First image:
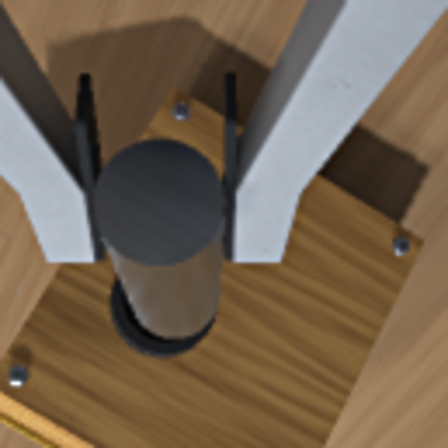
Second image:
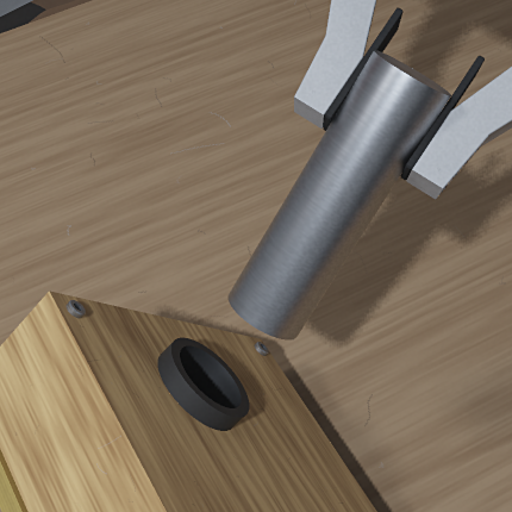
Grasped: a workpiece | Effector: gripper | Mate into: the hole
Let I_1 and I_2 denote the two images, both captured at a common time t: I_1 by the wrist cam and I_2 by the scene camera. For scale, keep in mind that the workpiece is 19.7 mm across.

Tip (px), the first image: (175, 294)
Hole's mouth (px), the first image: (165, 300)
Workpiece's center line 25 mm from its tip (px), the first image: (170, 267)
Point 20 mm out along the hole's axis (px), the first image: (180, 278)
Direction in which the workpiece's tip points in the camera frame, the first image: [0.01, 0.19, 0.98]
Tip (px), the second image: (263, 314)
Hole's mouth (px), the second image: (210, 376)
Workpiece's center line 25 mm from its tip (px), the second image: (315, 230)
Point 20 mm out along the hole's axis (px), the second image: (263, 324)
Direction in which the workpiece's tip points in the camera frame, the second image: [-0.47, 0.81, 0.34]
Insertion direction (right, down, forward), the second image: [-0.65, 0.69, 0.32]
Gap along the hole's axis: 0.0235 m
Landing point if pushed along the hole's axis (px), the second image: (201, 376)
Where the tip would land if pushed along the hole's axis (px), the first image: (158, 318)
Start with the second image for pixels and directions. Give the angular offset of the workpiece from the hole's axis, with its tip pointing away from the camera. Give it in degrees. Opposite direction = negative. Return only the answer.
3
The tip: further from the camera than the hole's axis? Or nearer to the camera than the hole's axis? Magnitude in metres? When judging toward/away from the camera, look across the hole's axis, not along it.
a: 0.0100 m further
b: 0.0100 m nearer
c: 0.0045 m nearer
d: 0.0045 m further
c
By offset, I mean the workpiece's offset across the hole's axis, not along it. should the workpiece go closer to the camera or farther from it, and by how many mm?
farther from the camera, 4.5 mm
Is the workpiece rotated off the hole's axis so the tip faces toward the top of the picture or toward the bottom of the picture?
Down
